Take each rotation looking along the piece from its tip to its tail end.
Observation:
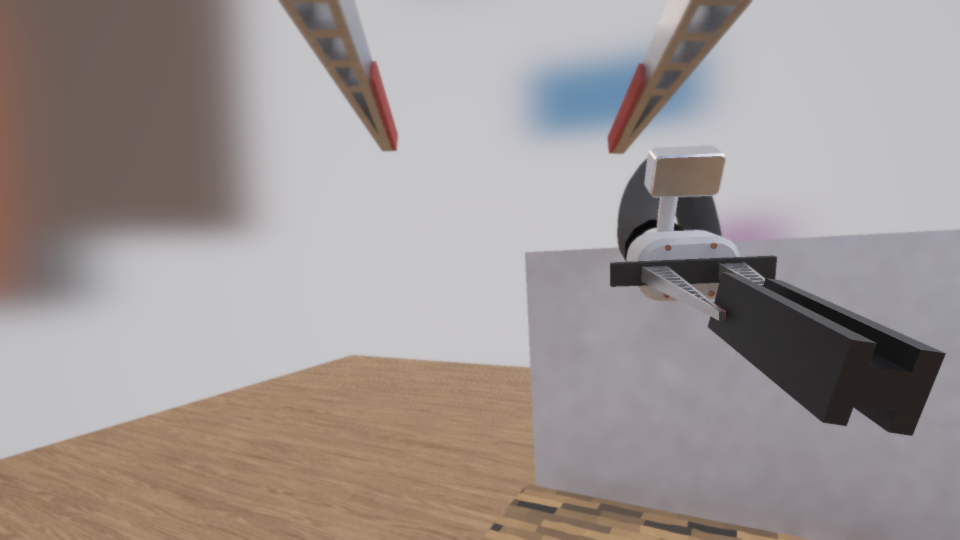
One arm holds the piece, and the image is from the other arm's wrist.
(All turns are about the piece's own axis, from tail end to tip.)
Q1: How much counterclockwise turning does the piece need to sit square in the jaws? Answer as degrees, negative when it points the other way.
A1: 11
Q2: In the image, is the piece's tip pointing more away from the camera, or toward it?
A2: Toward
